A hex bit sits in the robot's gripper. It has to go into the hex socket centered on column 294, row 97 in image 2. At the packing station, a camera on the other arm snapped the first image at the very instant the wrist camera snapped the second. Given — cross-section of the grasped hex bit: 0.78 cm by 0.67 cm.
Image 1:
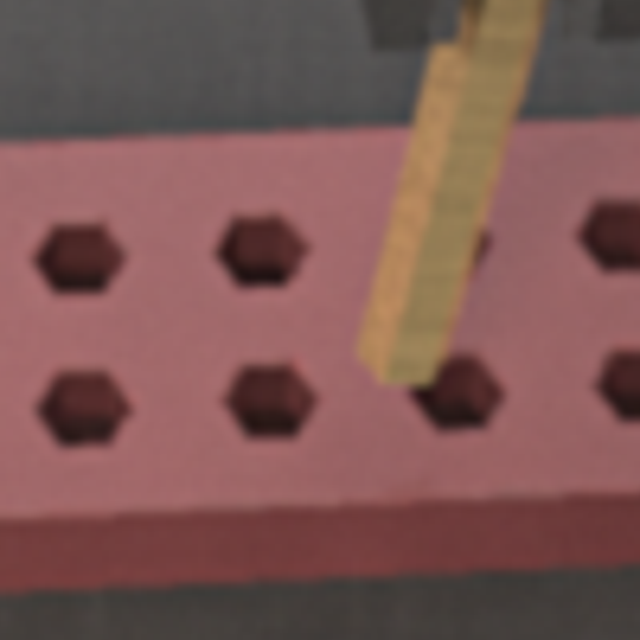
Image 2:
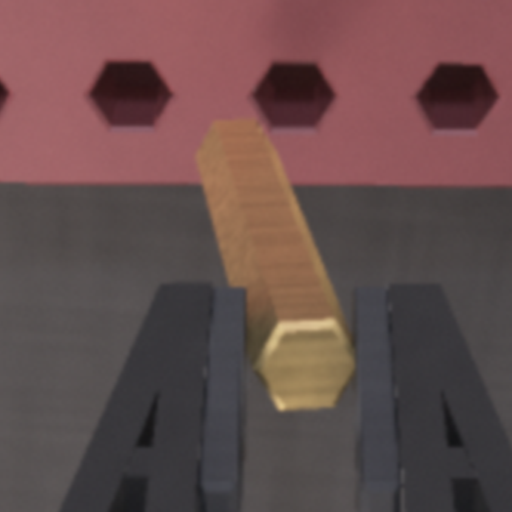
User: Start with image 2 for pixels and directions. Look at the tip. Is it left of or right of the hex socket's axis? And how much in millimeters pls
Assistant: Left, 5.5 mm
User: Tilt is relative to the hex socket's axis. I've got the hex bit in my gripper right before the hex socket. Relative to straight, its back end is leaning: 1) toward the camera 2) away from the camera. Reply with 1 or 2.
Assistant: 1
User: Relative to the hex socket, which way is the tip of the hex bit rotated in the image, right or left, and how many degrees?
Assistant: Left, 7.3 degrees
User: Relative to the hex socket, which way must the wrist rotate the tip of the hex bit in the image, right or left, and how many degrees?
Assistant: Right, 7.3 degrees
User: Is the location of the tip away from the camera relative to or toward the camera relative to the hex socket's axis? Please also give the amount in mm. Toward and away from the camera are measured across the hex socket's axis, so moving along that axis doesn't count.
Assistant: Away, 1.3 mm
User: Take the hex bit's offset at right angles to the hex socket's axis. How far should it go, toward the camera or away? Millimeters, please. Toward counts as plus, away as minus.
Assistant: +1.3 mm
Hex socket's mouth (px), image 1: (457, 390)
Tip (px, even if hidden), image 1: (400, 356)
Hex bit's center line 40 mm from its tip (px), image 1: (493, 17)
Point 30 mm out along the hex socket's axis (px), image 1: (484, 217)
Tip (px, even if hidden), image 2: (235, 152)
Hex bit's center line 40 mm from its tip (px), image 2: (290, 313)
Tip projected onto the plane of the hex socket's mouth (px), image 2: (238, 107)
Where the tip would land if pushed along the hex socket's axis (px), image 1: (394, 405)
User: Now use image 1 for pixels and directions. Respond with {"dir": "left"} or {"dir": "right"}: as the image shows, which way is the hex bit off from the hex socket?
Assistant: {"dir": "left"}
